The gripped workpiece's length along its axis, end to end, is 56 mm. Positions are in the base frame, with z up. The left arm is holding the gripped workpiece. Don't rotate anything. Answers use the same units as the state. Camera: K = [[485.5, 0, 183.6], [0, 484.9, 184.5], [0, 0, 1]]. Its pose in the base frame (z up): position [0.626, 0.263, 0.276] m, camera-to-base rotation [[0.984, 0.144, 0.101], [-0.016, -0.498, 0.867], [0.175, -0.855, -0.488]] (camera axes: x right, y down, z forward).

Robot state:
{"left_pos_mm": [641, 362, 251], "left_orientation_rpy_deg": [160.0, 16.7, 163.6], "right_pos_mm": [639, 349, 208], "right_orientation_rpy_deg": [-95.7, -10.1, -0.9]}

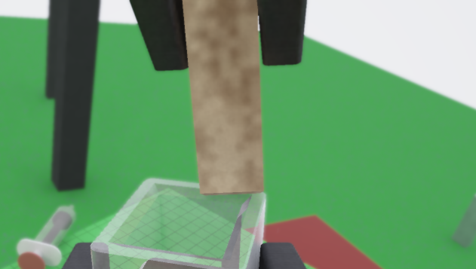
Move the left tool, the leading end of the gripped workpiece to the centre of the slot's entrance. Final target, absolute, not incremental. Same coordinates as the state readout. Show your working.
Now at [641, 362, 251]
Move by [-11, -15, -2]
x: 641 - 11 = 630
y: 362 - 15 = 347
z: 251 - 2 = 249
Answer: [630, 347, 249]
